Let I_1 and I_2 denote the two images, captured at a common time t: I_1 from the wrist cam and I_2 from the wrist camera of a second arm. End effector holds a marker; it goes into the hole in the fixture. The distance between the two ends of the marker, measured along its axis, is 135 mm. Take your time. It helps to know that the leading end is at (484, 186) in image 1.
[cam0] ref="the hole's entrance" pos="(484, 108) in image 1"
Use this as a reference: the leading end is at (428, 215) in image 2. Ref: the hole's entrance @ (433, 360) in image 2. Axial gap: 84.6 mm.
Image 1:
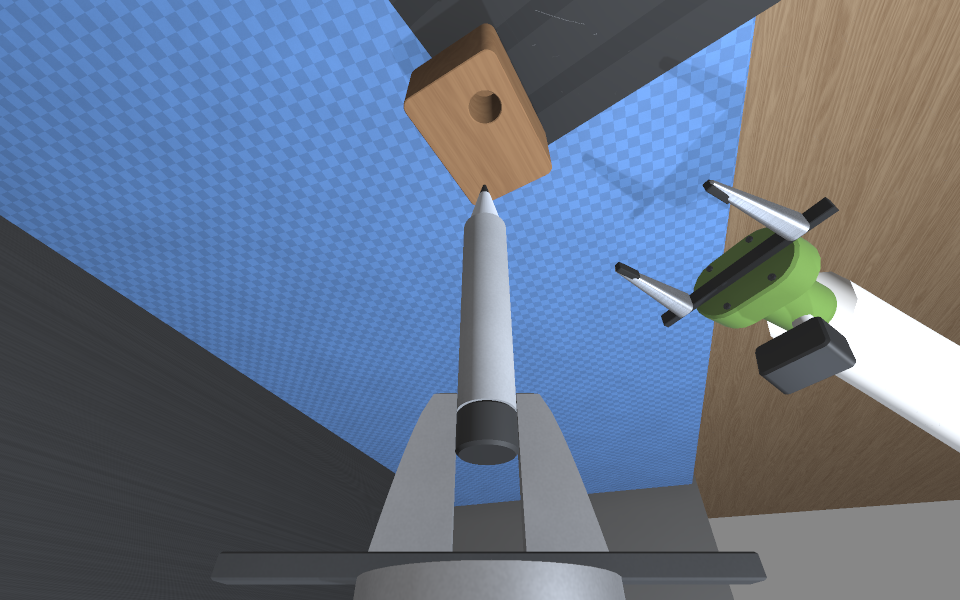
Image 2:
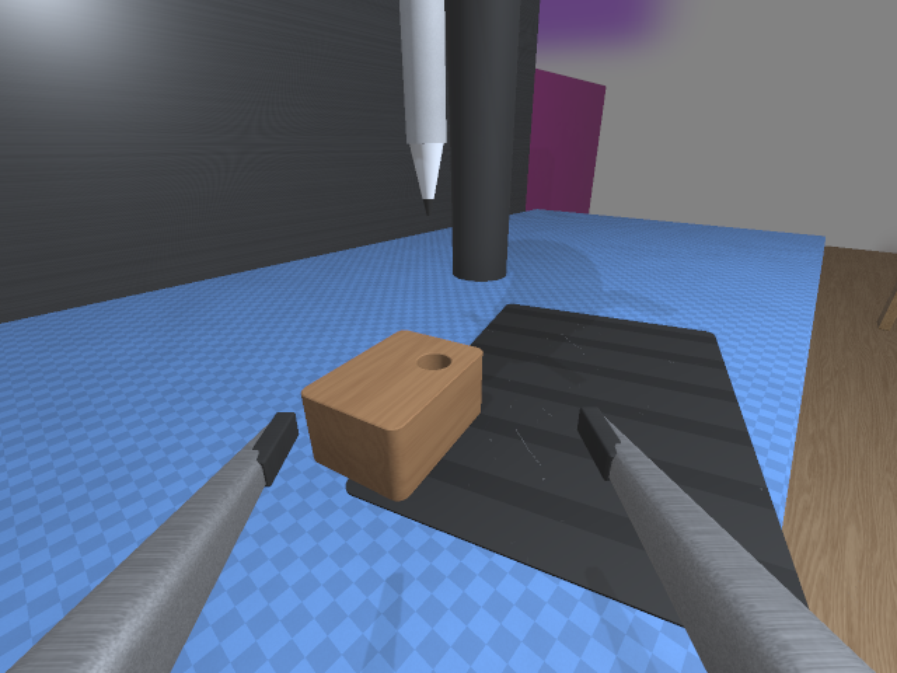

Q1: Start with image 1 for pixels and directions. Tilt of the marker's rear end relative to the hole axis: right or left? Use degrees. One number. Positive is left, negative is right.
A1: 0
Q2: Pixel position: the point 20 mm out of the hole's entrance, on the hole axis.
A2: (485, 123)
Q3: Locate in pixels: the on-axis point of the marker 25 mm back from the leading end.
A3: (484, 217)
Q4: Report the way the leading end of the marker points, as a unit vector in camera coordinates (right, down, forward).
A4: [0.00, -0.76, 0.65]
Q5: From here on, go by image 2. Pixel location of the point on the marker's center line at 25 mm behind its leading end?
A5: (427, 162)
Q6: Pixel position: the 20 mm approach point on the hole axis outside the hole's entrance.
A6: (432, 330)
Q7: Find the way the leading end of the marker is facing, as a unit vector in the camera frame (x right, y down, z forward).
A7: [0.01, 0.90, 0.43]
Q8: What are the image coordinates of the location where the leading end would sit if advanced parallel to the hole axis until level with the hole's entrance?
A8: (433, 360)
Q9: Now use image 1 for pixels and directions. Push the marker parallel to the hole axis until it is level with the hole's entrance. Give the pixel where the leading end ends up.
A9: (483, 107)
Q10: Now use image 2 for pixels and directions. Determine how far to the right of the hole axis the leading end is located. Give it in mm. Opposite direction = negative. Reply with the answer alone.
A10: 0
